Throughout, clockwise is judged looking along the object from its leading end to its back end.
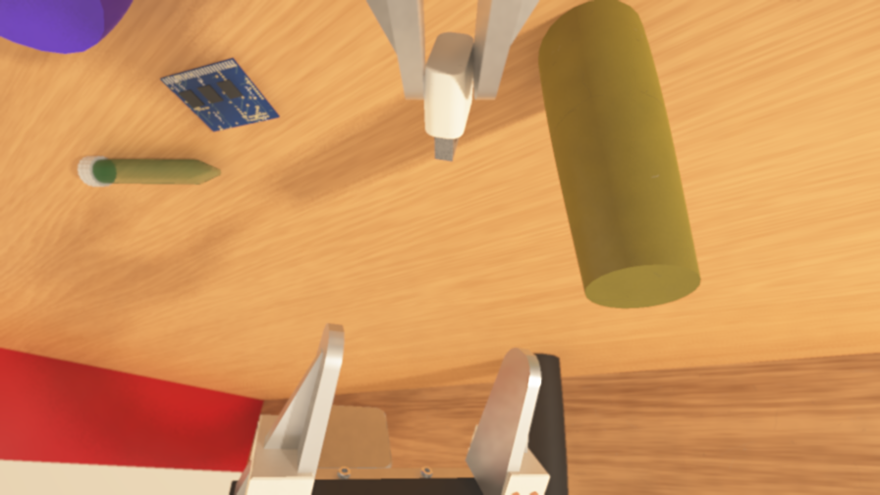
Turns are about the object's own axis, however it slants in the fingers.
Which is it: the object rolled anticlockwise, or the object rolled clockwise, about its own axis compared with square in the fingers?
anticlockwise

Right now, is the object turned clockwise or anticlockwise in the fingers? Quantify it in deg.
anticlockwise, 12°
